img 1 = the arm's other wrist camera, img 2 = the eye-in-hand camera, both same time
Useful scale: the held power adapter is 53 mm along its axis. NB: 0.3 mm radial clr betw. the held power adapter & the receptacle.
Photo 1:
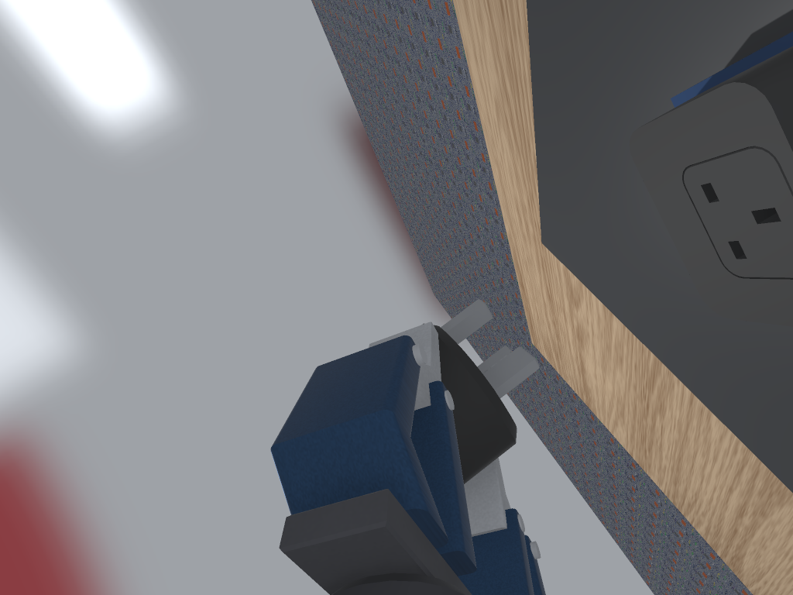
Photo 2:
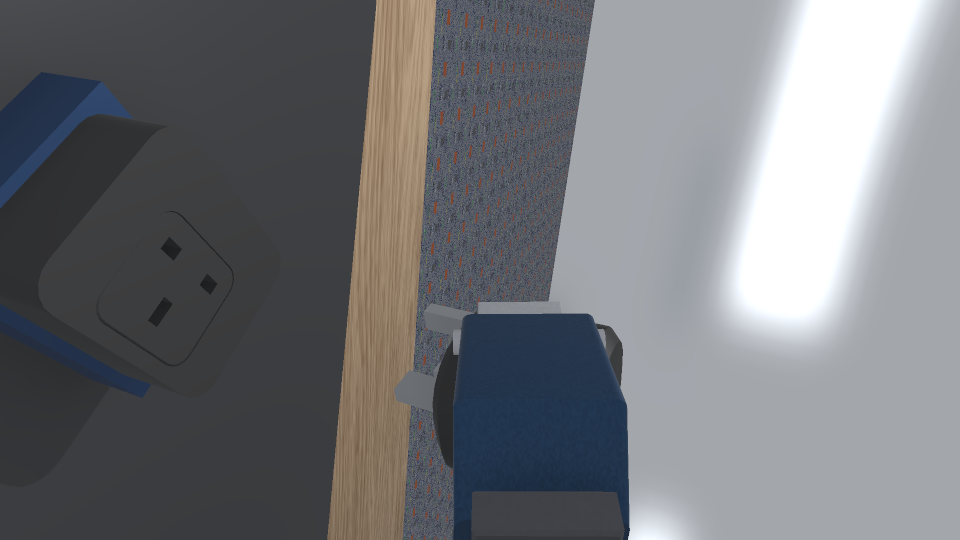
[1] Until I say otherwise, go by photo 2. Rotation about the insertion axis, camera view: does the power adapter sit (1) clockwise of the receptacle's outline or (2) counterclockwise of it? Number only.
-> 1

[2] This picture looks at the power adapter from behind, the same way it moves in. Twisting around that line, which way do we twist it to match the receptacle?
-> Counterclockwise.

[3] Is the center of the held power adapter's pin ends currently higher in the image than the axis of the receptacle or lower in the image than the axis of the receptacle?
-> Lower

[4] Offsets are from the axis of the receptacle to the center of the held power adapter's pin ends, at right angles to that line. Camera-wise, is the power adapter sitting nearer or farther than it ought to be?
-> farther

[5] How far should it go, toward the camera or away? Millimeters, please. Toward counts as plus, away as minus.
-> +2 mm

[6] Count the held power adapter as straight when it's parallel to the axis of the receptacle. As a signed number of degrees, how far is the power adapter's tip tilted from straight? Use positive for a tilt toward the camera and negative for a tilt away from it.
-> -7°
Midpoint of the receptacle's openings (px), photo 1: (746, 218)
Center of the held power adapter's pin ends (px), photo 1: (516, 344)
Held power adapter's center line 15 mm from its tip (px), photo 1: (477, 374)
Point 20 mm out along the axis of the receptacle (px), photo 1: (694, 248)
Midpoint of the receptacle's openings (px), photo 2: (174, 291)
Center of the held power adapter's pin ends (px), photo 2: (415, 366)
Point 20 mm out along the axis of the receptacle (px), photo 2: (224, 306)
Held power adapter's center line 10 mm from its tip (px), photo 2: (447, 375)
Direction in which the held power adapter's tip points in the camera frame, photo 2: [-0.90, -0.17, 0.41]
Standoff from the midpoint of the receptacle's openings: 86 mm
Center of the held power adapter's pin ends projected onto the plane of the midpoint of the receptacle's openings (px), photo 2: (176, 297)
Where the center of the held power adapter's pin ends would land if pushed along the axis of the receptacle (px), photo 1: (745, 212)
